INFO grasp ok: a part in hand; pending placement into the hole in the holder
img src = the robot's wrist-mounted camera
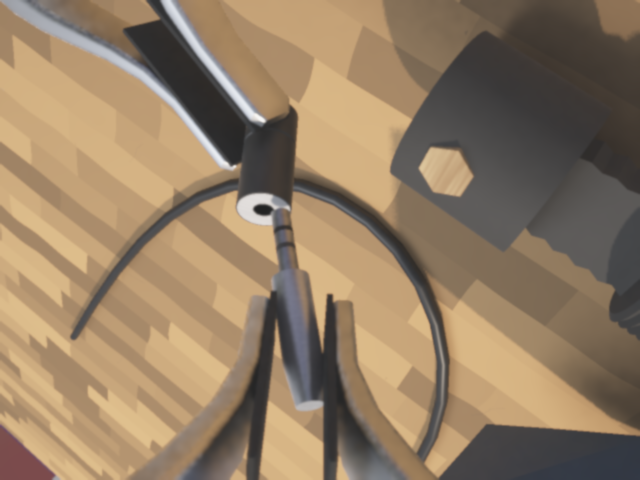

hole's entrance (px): (263, 209)
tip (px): (280, 211)
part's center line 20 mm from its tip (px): (295, 310)
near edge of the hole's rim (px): (264, 203)
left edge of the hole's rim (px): (252, 208)
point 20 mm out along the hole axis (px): (253, 306)
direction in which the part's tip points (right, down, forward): [-0.16, -0.83, 0.54]
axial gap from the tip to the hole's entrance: 1.8 mm
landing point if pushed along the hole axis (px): (280, 203)
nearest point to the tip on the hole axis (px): (262, 217)

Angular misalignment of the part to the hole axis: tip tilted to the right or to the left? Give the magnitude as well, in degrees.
11 degrees left

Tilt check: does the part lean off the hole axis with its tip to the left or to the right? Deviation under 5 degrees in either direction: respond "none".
left

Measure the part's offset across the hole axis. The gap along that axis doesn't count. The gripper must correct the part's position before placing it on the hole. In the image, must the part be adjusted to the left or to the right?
To the left

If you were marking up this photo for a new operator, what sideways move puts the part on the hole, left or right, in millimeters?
Left, 3.0 mm

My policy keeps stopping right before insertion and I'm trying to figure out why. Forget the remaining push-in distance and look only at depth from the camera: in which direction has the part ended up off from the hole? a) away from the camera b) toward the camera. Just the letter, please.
b

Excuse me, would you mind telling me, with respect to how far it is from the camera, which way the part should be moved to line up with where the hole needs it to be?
Farther from the camera

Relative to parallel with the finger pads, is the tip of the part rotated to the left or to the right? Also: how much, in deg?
11 degrees left
